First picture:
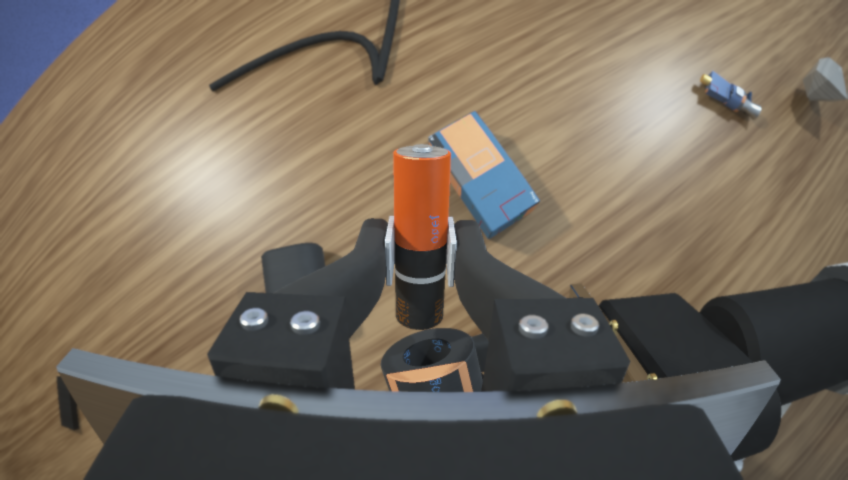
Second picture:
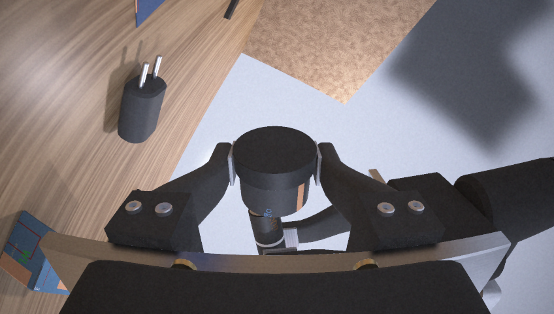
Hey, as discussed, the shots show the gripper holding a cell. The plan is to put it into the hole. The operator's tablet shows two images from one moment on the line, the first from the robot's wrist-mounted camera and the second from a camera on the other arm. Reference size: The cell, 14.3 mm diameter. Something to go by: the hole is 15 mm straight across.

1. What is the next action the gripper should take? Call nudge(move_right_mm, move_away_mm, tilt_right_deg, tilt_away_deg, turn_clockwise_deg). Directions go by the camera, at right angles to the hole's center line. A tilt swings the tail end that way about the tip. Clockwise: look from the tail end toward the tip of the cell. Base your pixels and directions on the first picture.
nudge(-0.8, -5.2, -13, 12, 0)
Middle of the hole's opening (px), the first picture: (426, 351)
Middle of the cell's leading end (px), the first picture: (419, 316)
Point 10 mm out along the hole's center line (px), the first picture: (418, 323)
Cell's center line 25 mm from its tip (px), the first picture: (420, 241)
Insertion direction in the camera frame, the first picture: [0.24, 0.94, 0.26]
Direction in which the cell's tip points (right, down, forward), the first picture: [-0.02, 0.91, 0.42]
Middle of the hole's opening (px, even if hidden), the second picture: (274, 192)
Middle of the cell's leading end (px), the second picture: (263, 207)
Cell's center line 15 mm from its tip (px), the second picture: (268, 233)
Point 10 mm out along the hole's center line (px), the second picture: (274, 208)
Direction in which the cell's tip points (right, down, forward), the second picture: [-0.15, -0.93, -0.34]
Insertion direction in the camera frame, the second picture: [0.00, -0.82, -0.58]
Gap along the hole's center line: 10 mm
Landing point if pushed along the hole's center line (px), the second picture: (262, 192)
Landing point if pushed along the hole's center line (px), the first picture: (426, 343)

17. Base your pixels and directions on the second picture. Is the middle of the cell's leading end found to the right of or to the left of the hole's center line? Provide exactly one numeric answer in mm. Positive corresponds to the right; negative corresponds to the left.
-5
